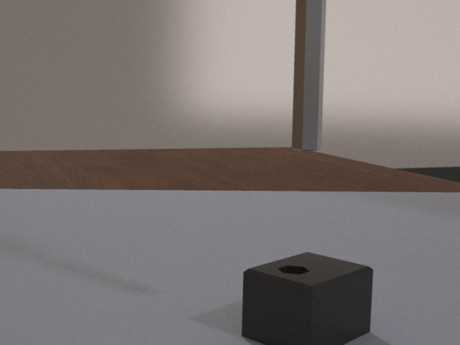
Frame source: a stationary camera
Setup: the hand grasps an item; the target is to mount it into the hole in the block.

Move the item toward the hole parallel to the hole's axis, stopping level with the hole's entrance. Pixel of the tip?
[301, 271]

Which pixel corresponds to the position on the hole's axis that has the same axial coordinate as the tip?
[298, 148]

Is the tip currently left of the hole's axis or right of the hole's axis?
Right

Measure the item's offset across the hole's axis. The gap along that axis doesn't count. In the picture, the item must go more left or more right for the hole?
More left

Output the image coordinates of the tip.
[306, 149]

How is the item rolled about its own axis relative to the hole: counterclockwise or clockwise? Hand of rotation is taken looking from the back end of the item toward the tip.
Counterclockwise

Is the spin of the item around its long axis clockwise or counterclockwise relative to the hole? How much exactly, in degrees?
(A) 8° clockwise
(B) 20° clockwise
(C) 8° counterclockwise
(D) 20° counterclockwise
D

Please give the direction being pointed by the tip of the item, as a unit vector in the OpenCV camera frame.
[-0.02, 0.99, 0.13]

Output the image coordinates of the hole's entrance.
[293, 269]

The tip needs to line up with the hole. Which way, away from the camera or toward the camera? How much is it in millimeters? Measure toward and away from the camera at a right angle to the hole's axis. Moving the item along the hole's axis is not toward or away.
1.6 mm away

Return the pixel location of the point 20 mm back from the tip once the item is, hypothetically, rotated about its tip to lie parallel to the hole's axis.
[309, 80]

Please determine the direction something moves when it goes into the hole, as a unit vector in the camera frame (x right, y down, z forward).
[-0.03, 0.99, 0.13]

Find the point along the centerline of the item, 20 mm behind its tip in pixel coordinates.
[308, 80]

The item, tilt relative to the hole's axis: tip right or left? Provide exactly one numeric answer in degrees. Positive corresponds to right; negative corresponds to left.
0

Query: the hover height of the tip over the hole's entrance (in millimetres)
36.6
